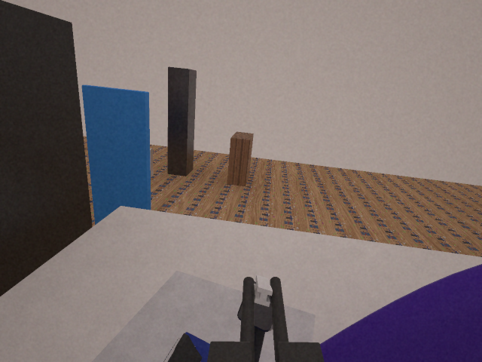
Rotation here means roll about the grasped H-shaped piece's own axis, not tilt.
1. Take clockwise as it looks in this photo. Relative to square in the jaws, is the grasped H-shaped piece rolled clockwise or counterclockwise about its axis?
clockwise
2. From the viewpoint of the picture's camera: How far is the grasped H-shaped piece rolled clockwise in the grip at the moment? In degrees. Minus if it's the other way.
16
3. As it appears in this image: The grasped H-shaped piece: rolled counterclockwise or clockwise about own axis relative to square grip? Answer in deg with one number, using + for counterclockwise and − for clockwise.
-16
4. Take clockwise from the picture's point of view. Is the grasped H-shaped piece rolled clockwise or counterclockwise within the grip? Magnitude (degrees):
clockwise, 16°
